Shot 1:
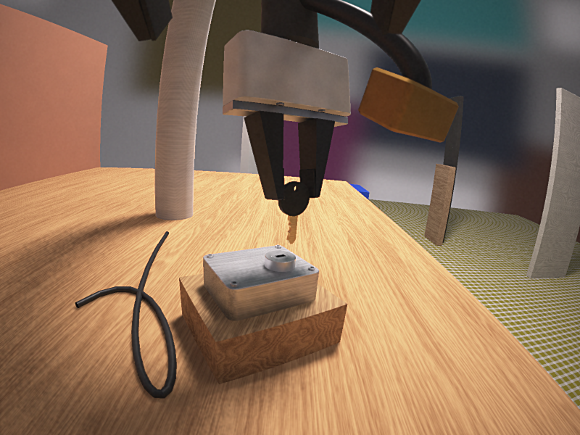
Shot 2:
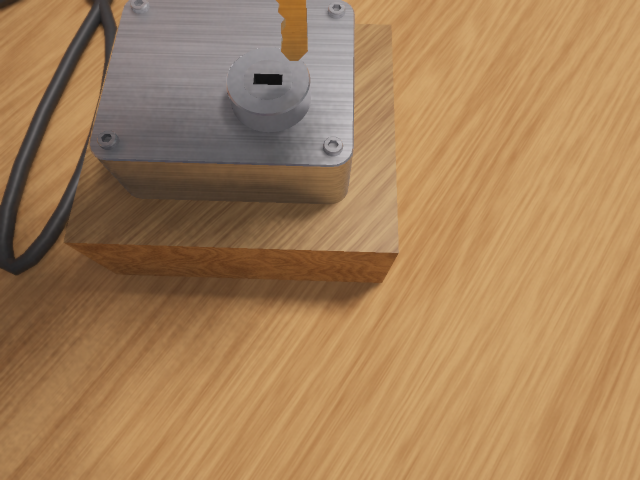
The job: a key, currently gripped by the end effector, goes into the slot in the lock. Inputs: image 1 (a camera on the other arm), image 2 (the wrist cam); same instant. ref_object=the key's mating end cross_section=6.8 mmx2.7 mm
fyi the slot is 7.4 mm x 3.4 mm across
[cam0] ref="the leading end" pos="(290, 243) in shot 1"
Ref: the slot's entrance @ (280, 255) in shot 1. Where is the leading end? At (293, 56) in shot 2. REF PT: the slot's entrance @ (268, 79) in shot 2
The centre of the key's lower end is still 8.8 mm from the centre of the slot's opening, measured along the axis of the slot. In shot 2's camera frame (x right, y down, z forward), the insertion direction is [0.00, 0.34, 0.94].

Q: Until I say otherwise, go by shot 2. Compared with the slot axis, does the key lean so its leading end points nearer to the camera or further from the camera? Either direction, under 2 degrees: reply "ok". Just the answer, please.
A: ok

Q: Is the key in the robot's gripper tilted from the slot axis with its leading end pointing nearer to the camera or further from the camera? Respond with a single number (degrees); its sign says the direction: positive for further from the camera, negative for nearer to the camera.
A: 0

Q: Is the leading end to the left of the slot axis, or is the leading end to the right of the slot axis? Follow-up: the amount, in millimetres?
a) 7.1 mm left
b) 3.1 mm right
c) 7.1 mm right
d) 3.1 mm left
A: c

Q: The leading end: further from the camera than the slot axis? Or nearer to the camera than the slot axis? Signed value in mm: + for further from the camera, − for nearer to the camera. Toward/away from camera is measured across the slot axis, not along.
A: -1.7

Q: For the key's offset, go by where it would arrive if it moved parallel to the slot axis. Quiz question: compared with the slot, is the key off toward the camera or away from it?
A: Toward it

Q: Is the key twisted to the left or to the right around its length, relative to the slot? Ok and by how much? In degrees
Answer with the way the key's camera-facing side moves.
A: 2 degrees right

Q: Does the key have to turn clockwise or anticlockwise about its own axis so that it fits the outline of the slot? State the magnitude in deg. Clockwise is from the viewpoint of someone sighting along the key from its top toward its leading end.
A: 2 degrees clockwise
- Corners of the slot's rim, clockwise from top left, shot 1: (274, 255), (283, 254), (286, 256), (277, 257)
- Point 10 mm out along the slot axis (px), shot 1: (281, 242)
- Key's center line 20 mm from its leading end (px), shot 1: (292, 216)
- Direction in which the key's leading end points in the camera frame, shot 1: [-0.08, 0.96, 0.25]
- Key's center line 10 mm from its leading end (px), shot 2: (291, 21)
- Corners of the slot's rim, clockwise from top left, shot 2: (254, 73), (282, 74), (282, 85), (253, 84)
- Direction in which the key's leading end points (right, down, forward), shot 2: [0.00, 0.34, 0.94]
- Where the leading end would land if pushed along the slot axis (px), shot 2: (295, 82)
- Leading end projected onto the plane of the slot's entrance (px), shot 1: (289, 254)

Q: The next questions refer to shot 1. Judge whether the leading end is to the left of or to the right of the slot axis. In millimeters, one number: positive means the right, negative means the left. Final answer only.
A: 6.4

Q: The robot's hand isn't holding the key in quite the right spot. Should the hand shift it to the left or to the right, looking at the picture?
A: It should shift it to the left.
